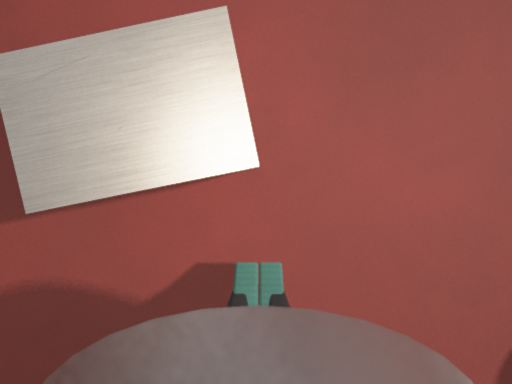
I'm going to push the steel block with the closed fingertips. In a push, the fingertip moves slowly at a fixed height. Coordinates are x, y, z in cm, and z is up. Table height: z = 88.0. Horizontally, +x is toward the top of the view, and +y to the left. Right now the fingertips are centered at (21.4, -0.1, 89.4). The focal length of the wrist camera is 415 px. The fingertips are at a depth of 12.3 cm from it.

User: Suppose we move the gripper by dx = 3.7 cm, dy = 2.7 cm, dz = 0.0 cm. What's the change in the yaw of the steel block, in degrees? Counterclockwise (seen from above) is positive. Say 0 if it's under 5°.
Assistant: 0
